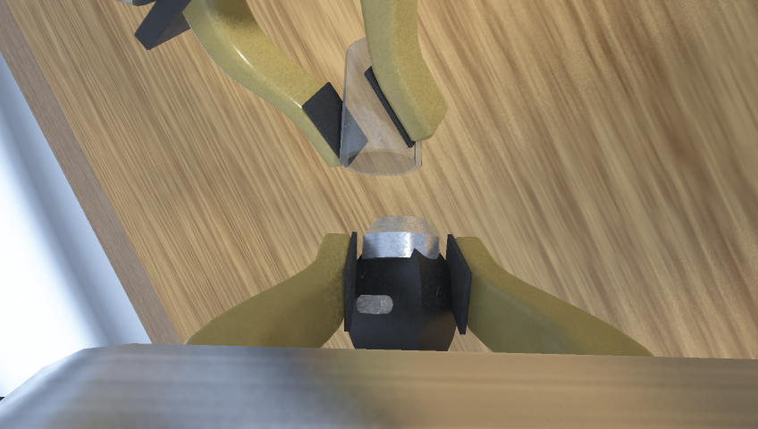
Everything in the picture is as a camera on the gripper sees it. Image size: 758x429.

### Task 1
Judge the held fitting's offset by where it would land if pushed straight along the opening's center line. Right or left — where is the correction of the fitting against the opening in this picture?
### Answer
Left
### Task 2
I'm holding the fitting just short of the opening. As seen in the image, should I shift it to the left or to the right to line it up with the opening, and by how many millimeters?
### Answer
To the left, 6 mm
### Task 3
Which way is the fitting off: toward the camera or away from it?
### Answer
Toward the camera, 9 mm.
